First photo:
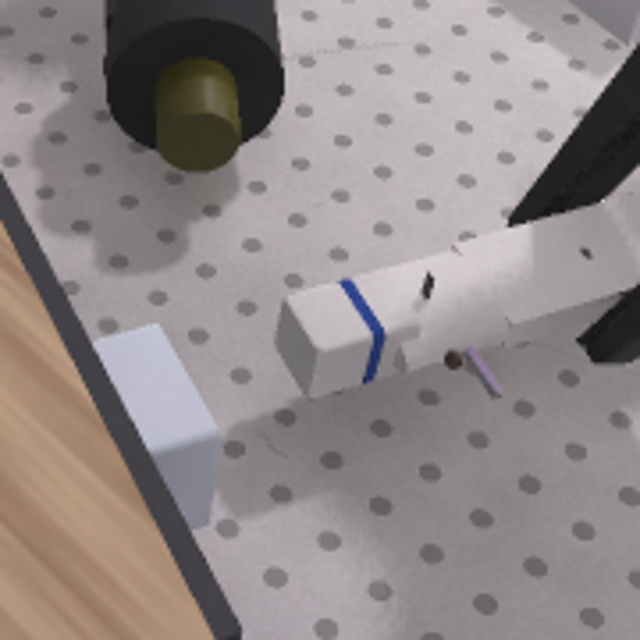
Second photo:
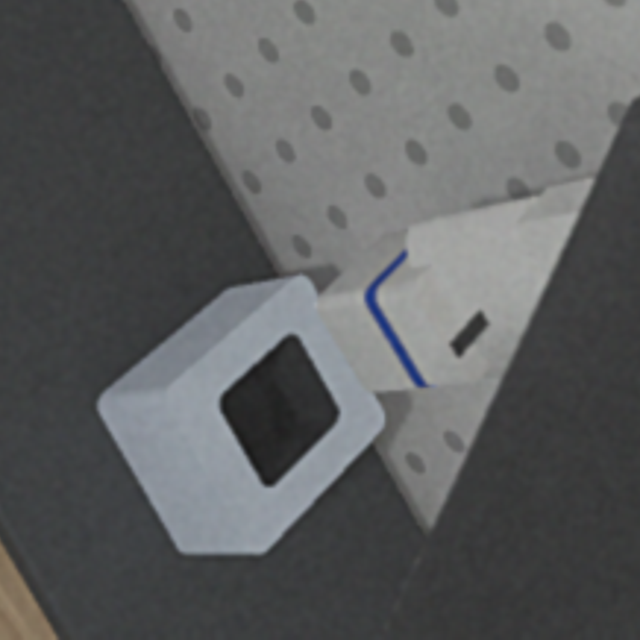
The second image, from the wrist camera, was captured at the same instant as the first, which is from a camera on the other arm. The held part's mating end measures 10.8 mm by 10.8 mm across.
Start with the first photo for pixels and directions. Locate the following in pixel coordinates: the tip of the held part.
(295, 348)
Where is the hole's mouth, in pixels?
(182, 424)
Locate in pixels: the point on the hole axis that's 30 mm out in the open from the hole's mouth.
(391, 361)
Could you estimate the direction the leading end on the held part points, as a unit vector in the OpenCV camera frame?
[-0.93, 0.25, -0.26]
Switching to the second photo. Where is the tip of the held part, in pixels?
(376, 311)
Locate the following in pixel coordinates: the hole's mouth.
(281, 408)
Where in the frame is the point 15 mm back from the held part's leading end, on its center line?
(476, 296)
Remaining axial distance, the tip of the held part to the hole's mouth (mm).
20.2 mm
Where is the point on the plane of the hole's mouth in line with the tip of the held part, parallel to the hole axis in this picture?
(259, 329)
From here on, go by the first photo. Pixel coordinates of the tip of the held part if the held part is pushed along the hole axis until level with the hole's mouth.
(156, 389)
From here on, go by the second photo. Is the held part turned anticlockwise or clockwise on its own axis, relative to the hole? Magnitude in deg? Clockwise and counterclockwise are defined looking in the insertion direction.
2.2° anticlockwise
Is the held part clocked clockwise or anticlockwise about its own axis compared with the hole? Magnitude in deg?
2.2° anticlockwise
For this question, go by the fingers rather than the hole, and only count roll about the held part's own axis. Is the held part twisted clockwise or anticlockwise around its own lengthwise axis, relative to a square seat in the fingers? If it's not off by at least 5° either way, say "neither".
clockwise
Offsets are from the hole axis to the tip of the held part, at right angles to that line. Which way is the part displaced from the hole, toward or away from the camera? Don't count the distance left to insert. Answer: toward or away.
toward
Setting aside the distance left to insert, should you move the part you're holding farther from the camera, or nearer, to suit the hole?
Farther
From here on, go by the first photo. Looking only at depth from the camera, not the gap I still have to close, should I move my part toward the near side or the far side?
Toward the near side.
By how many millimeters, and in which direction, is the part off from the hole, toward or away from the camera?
6.4 mm away from the camera
